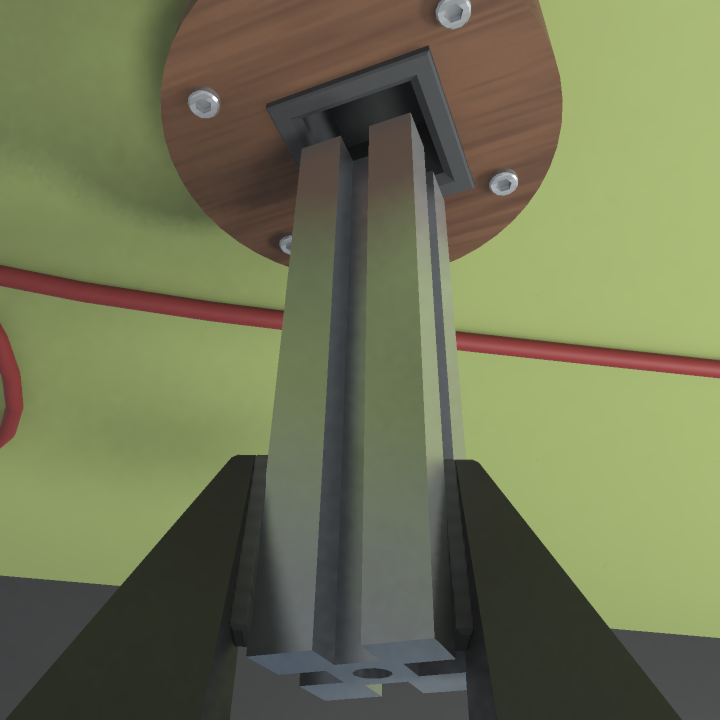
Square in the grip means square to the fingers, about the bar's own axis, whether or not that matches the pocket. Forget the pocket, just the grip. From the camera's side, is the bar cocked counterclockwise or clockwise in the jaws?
counterclockwise
